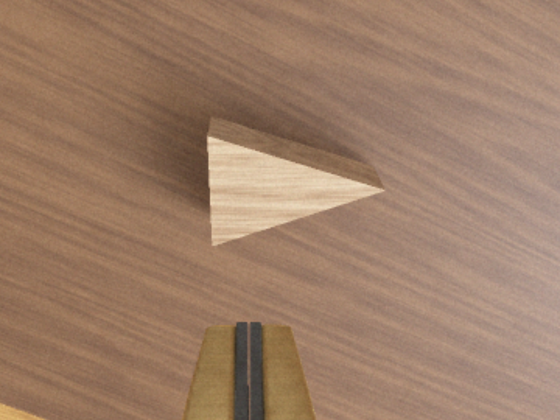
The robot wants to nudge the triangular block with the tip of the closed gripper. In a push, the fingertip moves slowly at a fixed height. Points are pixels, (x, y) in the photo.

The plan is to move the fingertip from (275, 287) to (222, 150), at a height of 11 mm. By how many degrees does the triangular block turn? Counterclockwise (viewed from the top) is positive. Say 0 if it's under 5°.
-55
